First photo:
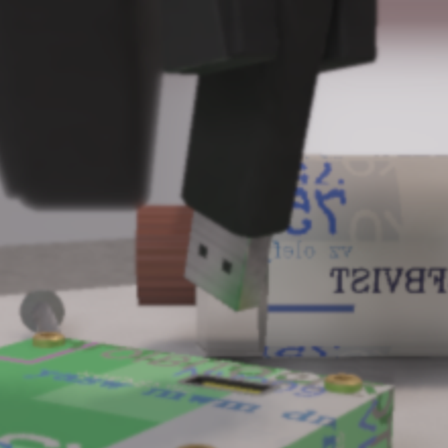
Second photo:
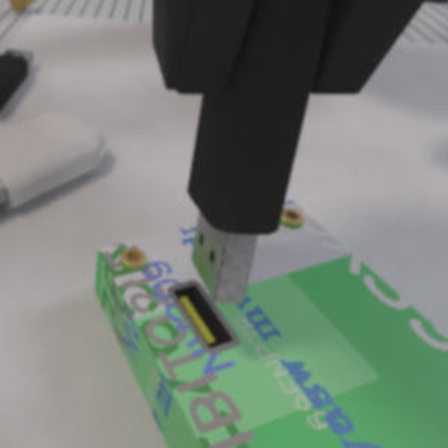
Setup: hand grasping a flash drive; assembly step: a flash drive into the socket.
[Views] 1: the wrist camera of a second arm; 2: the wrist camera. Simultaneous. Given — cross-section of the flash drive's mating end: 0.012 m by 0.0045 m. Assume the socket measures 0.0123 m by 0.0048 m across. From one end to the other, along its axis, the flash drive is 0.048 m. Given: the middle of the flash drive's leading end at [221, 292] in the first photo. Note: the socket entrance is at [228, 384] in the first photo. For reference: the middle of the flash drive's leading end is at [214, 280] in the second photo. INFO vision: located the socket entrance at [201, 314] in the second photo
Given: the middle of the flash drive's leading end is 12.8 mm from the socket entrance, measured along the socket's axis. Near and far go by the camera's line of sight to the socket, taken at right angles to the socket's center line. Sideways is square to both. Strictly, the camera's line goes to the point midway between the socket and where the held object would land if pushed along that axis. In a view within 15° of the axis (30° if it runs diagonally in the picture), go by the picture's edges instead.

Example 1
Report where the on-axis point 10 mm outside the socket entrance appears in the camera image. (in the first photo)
[229, 315]

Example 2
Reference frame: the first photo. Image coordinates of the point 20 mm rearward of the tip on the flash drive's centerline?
[243, 159]

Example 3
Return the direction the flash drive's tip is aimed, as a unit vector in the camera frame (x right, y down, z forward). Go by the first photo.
[-0.16, 0.87, 0.47]

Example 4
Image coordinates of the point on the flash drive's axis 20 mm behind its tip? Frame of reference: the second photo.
[238, 160]

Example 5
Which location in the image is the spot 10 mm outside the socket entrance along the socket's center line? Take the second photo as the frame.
[212, 277]

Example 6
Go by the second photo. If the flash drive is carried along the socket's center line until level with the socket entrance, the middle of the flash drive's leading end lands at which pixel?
[200, 328]

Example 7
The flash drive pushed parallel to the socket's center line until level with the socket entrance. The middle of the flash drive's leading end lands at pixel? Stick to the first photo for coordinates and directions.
[220, 379]

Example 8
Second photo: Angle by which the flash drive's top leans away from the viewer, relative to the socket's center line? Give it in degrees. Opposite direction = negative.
17.3

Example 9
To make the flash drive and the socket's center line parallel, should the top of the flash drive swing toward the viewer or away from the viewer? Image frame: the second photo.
Toward

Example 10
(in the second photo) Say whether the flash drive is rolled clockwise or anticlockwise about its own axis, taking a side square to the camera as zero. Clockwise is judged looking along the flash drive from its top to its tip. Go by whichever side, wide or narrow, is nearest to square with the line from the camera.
Anticlockwise

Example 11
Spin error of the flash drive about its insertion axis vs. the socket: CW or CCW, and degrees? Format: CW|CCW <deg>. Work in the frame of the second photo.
CW 18.1

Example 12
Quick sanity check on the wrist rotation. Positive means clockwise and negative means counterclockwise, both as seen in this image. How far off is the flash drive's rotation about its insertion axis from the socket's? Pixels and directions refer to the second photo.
18.1°

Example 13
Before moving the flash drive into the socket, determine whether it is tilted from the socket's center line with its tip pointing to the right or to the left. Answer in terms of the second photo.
Right

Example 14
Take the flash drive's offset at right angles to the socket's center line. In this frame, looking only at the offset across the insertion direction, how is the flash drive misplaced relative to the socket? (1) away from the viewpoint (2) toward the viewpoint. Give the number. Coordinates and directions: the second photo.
2

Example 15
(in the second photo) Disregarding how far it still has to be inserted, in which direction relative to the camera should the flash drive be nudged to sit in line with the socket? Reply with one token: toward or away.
away

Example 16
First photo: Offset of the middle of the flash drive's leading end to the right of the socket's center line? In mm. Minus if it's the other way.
-1.1

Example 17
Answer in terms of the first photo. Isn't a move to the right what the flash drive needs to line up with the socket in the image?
Yes
